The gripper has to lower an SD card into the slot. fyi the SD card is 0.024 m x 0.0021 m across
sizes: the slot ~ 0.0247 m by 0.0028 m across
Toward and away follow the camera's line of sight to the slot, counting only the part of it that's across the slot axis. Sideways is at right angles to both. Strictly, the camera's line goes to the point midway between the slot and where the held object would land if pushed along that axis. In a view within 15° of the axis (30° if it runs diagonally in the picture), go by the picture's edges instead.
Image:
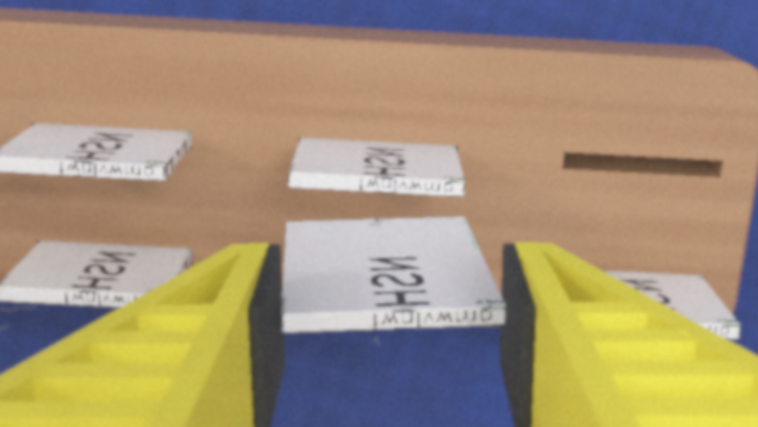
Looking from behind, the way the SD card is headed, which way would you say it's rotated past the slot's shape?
Counterclockwise.
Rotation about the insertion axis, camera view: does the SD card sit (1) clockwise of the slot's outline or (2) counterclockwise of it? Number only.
2
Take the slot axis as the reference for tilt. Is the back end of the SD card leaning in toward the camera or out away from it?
away
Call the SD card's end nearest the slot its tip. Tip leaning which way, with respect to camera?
Toward the camera.
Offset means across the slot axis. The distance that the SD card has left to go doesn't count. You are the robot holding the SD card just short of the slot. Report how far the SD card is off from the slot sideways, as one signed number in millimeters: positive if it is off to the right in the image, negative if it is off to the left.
-38.7 mm
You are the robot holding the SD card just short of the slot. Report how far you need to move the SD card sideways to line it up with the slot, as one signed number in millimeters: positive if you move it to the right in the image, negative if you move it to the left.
+38.7 mm
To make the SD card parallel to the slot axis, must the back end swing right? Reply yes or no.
no
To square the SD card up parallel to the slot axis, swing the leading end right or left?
right
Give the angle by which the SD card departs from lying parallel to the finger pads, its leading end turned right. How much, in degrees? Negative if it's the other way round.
-4
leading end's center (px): (376, 226)
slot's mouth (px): (642, 164)
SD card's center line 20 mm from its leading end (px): (386, 279)
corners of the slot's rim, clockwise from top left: (564, 151), (723, 160), (720, 177), (562, 169)
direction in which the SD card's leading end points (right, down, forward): [-0.07, -0.31, 0.95]
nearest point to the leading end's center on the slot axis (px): (680, 207)
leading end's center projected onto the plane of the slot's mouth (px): (377, 181)
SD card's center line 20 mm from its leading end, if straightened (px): (373, 279)
